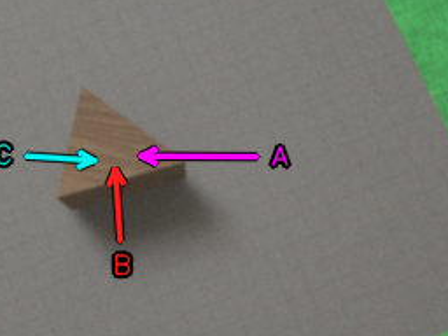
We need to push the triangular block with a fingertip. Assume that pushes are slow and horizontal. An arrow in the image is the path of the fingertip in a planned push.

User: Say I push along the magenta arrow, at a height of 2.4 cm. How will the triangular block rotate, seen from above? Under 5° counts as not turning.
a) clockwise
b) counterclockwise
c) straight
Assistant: a
